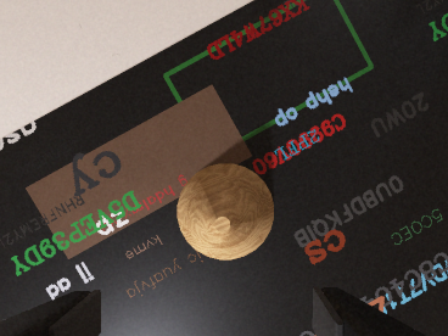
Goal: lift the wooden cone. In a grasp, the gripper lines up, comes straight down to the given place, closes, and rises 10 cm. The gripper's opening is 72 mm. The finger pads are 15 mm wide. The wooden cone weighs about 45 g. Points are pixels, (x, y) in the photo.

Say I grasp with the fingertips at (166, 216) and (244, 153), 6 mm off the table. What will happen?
It slips out of the fingers as they lift.
